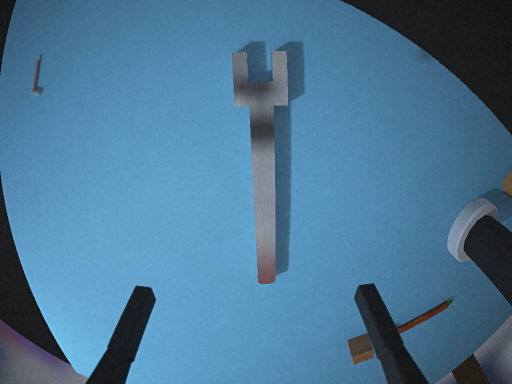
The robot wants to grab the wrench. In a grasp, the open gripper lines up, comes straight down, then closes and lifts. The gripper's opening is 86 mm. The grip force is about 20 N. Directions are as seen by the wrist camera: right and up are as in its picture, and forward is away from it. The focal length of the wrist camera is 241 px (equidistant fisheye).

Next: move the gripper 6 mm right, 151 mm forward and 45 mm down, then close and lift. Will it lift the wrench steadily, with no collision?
No.

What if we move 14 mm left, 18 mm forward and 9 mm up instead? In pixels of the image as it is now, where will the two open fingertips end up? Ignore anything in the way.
(142, 259) and (315, 261)

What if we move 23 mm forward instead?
(171, 276) and (338, 275)

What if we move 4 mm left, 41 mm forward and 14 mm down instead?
(177, 287) and (321, 287)

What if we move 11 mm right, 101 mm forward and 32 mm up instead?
(215, 205) and (321, 204)

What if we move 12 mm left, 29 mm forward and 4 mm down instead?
(155, 277) and (313, 279)

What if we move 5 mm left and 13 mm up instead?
(141, 264) and (348, 264)

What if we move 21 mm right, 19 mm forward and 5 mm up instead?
(208, 272) and (377, 265)

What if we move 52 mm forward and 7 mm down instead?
(187, 271) and (323, 270)
